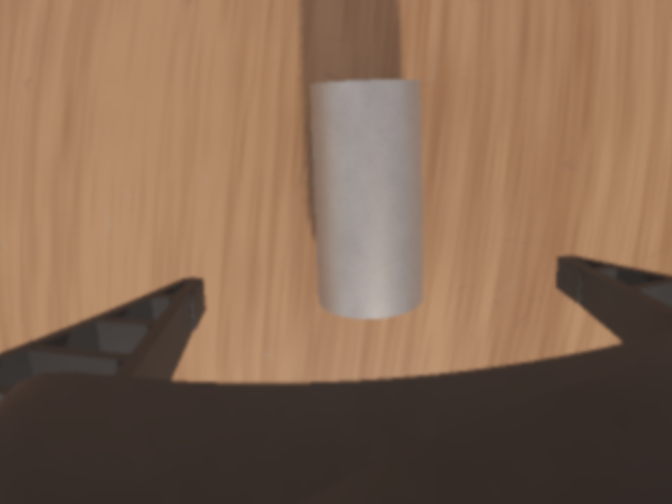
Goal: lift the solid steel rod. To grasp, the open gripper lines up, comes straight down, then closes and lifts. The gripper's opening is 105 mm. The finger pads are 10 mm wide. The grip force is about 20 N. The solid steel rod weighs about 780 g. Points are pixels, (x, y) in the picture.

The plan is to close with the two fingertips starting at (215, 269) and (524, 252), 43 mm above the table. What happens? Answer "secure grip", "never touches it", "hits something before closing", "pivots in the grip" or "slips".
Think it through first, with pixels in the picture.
Way in: clear.
Between the pads: nothing. They close 3 mm short of it.
Answer: never touches it
